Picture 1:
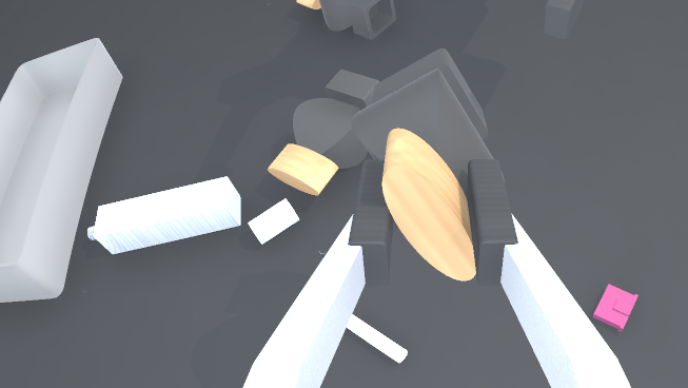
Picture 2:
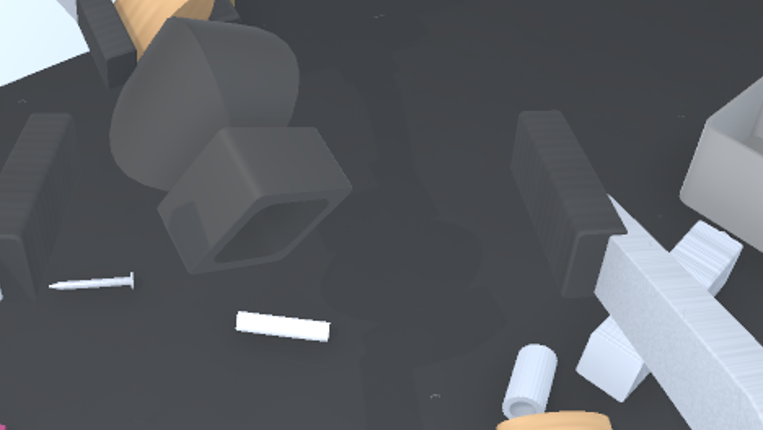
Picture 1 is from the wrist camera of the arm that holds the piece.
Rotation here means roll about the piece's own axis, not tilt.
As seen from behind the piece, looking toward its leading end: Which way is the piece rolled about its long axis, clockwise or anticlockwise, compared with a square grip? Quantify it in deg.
Anticlockwise, 30°
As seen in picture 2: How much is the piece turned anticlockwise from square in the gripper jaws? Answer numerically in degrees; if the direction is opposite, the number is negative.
-30
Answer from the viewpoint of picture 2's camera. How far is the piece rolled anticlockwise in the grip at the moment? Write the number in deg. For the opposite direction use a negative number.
-30
